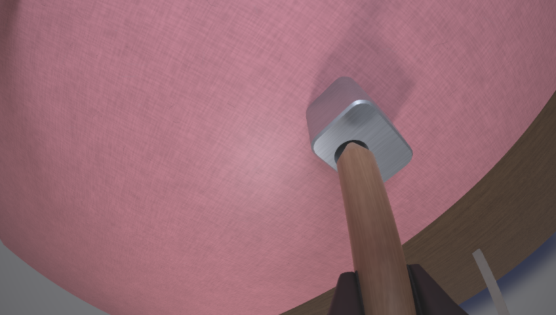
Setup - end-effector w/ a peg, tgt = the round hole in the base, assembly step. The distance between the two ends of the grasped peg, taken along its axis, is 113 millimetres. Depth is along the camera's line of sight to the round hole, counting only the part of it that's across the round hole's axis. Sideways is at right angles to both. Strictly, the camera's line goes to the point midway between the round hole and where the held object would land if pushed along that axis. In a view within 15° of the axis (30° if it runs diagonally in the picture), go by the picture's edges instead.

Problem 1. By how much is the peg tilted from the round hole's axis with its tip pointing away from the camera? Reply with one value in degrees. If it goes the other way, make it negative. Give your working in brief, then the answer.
If it were straight, the peg would be seen about 35° from end-on
It's seen about 45° from end-on
Its rear end leans 45 - 35 = 10° farther from the camera, so its tip points closer to the camera
Final answer: -10
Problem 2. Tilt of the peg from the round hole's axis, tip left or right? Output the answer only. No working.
Right
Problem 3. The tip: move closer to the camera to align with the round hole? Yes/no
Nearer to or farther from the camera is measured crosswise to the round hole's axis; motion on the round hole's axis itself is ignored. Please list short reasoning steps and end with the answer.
Tip at (351, 146), round hole at (352, 155)
Gap along the axis ≈ 13.9 mm
Pushed straight in, it lands at (346, 135)
Its miss has a component of 20.7 px closer to the camera
Scale that way ≈ 1.19 px/mm
Offset = 20.7 / 1.19 = 17.4 mm
Final answer: No
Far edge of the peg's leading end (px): (352, 149)
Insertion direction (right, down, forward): [0.03, -0.57, 0.82]
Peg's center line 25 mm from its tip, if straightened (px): (361, 170)
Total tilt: 11°
